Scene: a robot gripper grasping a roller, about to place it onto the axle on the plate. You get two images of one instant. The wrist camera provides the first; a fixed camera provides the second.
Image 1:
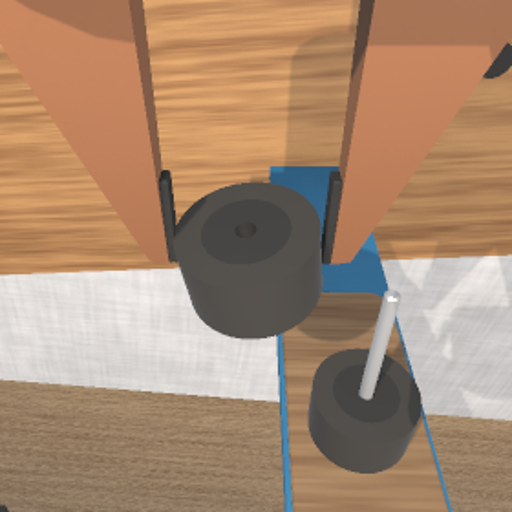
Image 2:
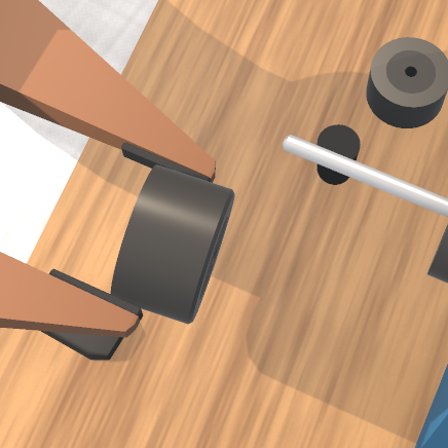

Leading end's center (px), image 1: (255, 284)
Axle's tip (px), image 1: (393, 293)
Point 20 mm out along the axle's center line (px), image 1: (410, 230)
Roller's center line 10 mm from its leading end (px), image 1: (250, 257)
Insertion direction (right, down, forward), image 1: [0.01, 0.76, 0.65]
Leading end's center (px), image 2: (213, 257)
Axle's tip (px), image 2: (284, 141)
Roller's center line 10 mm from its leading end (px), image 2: (171, 244)
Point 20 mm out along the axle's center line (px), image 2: (208, 109)
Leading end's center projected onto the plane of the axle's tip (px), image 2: (224, 262)
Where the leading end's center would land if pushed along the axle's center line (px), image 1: (255, 291)

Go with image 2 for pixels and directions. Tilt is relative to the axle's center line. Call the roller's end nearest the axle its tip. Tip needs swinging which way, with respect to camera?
Toward the camera.

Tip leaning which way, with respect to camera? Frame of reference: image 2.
Away from the camera.

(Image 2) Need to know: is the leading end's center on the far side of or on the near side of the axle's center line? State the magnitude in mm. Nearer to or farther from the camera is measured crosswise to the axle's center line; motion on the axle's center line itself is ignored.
12.2 mm to the near side

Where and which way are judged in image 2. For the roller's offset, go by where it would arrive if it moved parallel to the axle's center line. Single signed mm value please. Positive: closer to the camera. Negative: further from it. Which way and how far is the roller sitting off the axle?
12.2

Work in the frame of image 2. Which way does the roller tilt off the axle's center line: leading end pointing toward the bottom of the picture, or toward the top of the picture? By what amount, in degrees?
5 degrees up

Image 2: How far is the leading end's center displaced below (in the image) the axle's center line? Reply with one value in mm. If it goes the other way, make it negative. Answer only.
31.2

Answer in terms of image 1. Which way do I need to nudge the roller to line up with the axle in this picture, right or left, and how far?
Right, 32.9 mm

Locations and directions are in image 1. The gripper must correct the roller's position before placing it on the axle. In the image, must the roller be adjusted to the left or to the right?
To the right
